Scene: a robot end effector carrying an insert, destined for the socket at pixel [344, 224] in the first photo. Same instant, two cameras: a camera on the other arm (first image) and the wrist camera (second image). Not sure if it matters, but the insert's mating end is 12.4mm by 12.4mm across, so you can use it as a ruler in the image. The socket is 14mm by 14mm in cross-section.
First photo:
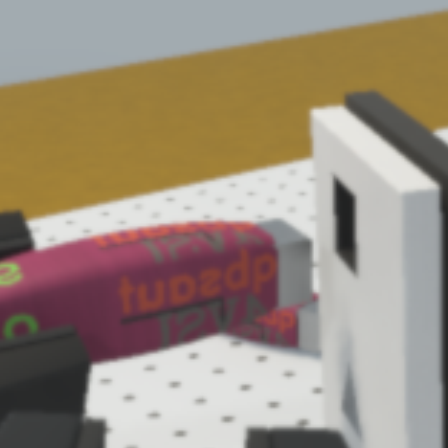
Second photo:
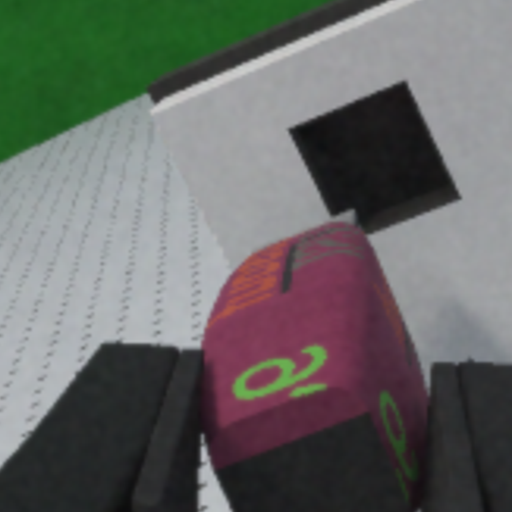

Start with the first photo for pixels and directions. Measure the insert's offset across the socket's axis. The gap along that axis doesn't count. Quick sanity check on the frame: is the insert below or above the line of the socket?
Below
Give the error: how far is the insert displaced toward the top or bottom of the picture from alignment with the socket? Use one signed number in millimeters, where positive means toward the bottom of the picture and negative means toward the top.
+5 mm
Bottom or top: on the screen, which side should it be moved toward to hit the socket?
top
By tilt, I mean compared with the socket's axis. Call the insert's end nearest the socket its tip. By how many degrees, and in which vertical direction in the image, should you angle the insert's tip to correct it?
4° down
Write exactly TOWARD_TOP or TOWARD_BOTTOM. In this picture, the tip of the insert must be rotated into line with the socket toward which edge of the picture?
TOWARD_BOTTOM
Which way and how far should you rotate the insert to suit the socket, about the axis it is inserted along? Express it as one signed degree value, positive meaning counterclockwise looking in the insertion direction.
+3°
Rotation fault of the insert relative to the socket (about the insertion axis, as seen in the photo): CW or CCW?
CW
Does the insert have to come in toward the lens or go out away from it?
in
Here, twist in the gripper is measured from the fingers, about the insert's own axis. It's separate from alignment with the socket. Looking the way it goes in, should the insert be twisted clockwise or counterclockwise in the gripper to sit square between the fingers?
It should be twisted clockwise in the gripper.
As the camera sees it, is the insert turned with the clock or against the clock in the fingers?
against
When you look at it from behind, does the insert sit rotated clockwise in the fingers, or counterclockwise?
counterclockwise
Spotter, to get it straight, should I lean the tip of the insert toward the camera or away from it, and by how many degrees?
Toward the camera, 13°
